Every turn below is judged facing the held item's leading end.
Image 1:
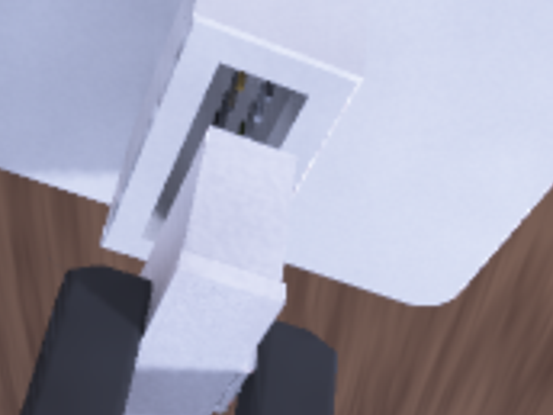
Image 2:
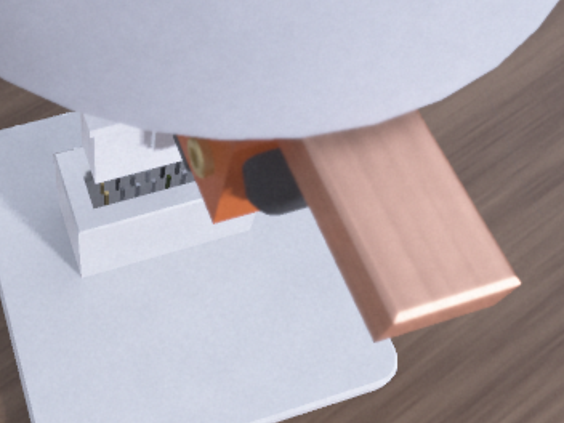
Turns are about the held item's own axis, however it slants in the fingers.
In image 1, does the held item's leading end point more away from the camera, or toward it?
away
